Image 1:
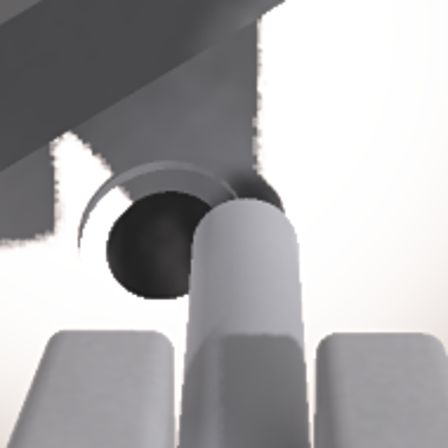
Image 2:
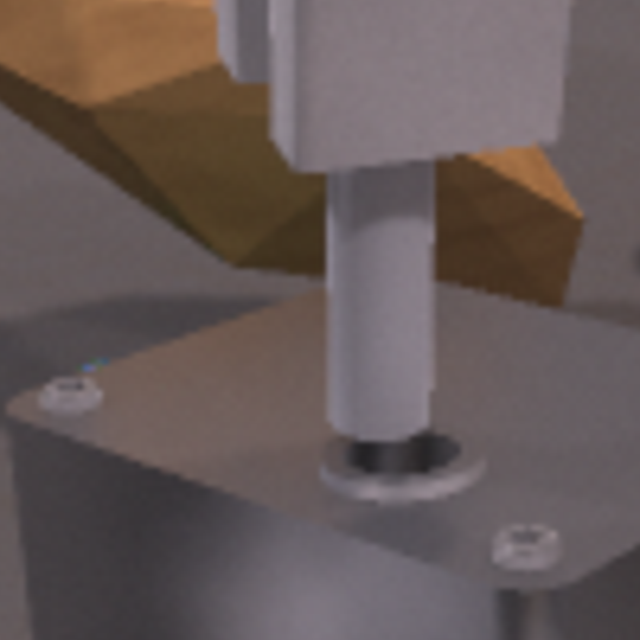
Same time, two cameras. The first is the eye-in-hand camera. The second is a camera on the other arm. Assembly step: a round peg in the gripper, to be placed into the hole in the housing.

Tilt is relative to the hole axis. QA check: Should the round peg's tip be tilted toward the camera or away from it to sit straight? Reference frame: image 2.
The tip should be tilted 11° toward the camera.
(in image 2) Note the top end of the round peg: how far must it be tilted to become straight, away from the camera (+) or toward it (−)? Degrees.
11°
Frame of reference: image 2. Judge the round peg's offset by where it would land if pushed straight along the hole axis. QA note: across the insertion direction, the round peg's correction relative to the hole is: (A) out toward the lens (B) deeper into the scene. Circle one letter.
A
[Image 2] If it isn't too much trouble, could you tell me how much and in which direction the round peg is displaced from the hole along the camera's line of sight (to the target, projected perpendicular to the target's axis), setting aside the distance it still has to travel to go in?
6.1 mm away from the camera
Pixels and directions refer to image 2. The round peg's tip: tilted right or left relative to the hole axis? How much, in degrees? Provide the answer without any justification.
3 deg left
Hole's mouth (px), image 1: (165, 246)
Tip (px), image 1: (245, 247)
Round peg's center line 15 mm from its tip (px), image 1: (245, 349)
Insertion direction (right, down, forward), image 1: [-0.18, -0.27, 0.94]
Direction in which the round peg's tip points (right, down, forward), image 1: [0.01, -0.27, 0.96]
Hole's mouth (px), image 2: (401, 452)
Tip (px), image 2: (379, 415)
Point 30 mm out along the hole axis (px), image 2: (386, 94)
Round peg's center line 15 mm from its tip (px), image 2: (380, 259)
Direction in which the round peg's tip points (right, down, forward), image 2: [-0.04, 0.85, 0.52]
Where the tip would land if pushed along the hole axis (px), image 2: (379, 426)
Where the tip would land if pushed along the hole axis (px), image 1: (243, 241)
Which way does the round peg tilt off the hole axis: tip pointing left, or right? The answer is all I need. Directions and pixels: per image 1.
Right
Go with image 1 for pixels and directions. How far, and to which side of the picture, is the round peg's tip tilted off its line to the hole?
11° to the right
